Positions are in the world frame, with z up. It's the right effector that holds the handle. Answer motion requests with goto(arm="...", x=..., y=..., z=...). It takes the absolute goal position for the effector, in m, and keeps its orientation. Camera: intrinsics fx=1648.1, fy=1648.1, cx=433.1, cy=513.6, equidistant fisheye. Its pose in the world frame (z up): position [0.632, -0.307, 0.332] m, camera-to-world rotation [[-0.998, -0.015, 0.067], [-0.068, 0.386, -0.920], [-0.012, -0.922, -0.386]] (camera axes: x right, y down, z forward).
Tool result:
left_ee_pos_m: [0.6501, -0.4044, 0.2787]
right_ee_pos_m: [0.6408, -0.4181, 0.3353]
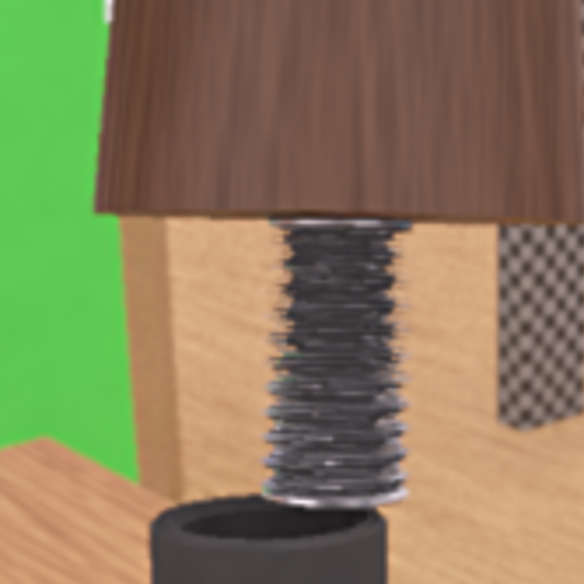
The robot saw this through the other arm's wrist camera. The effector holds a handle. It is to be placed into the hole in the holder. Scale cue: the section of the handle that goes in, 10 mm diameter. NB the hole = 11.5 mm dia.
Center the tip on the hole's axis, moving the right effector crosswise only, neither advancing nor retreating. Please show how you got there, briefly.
Now at [0.6408, -0.4181, 0.3353]
Move by [0.0041, 0.0023, 0.0004]
x: 0.6408 + 0.0041 = 0.6449
y: -0.4181 + 0.0023 = -0.4158
z: 0.3353 + 0.0004 = 0.3357
Final answer: goto(arm="right", x=0.6449, y=-0.4158, z=0.3357)
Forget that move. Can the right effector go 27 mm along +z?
goto(arm="right", x=0.6408, y=-0.4181, z=0.3623)
